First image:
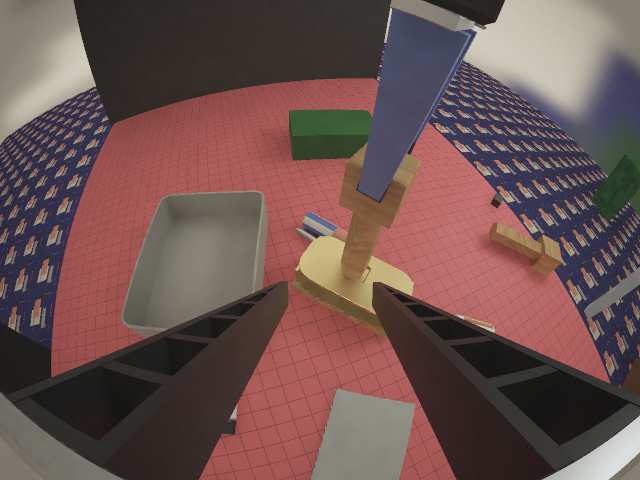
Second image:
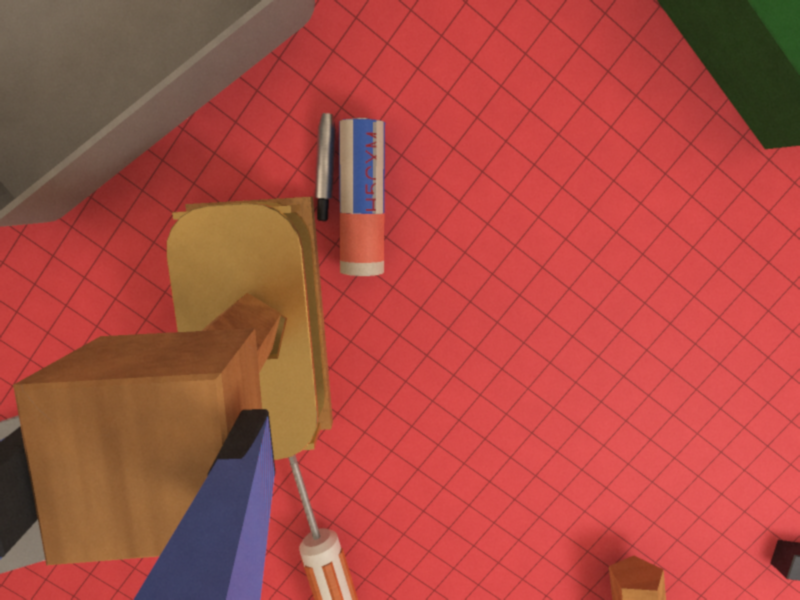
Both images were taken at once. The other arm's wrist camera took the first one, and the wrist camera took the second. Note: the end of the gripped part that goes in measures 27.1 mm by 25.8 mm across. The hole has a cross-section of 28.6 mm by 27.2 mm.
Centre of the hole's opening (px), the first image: (355, 269)
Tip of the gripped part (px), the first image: (353, 268)
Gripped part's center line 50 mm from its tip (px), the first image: (363, 235)
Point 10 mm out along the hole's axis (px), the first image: (357, 264)
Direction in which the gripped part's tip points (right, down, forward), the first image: [-0.11, 0.61, 0.79]
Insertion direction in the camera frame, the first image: [-0.08, 0.56, 0.82]
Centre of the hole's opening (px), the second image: (253, 331)
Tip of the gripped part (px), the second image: (250, 325)
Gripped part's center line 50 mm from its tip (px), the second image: (222, 359)
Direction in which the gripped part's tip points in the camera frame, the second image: [-0.08, -0.19, 0.98]
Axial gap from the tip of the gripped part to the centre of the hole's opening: 1.0 mm
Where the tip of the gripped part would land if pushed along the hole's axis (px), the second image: (250, 324)
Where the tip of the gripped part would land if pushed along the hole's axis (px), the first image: (352, 268)

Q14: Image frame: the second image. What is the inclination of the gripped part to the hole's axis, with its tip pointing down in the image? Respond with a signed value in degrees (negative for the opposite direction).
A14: 0

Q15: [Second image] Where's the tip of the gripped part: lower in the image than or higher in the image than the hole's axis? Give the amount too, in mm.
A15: Higher, 3.1 mm

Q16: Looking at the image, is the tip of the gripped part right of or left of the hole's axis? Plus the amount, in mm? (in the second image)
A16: Left, 0.8 mm

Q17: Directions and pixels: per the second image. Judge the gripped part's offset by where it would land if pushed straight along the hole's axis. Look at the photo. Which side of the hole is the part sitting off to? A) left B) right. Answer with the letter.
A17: A

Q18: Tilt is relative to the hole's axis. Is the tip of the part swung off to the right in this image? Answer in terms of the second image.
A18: No.

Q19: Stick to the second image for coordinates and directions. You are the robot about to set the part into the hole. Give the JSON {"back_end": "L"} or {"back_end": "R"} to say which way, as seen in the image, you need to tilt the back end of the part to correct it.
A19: {"back_end": "L"}
